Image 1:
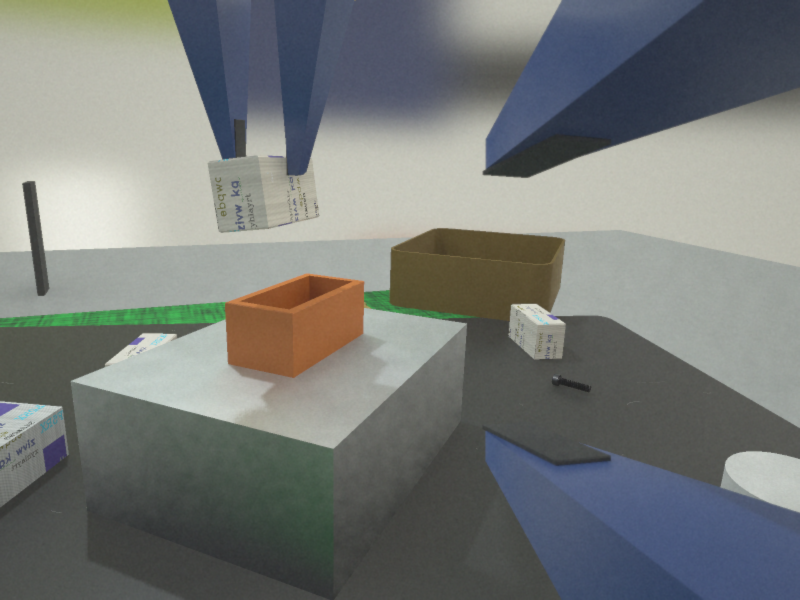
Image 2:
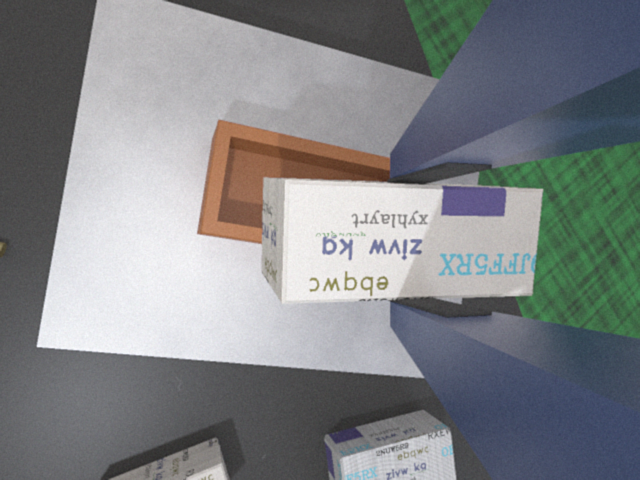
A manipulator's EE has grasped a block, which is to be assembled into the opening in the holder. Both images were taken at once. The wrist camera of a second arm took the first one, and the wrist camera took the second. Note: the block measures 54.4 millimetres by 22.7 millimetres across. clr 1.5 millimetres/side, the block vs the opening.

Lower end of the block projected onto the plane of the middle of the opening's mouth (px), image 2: x=331, y=229
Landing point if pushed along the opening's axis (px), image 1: x=275, y=291
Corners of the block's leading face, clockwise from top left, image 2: x=266, y=180, x=464, y=187, x=458, y=266, x=264, y=268
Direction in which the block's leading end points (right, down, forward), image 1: [0.10, 0.97, 0.20]
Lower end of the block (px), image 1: x=273, y=224
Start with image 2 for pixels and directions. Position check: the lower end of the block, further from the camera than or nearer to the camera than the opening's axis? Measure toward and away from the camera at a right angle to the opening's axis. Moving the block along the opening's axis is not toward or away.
Further
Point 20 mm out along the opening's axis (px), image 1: x=299, y=248
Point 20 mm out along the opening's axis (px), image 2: x=336, y=189
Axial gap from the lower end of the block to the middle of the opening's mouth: 31 mm
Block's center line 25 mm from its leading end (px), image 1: x=265, y=168
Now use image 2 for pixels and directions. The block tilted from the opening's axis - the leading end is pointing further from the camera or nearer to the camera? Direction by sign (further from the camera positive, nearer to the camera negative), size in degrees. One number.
3.2
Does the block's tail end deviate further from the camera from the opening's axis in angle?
No
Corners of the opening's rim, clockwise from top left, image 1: x=239, y=301, x=309, y=275, x=353, y=281, x=289, y=309
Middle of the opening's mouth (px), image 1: x=300, y=290
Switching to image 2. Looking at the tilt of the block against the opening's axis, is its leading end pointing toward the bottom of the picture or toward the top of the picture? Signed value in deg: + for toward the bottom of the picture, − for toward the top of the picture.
-7.7
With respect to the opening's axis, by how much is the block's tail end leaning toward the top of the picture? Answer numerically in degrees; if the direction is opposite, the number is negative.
-7.7
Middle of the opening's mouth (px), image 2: x=315, y=195
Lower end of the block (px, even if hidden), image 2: x=369, y=226
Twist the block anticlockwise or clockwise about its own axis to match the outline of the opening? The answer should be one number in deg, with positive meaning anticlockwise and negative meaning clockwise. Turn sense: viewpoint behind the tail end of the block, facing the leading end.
-8.8
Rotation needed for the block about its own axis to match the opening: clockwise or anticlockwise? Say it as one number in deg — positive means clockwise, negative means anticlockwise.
8.8
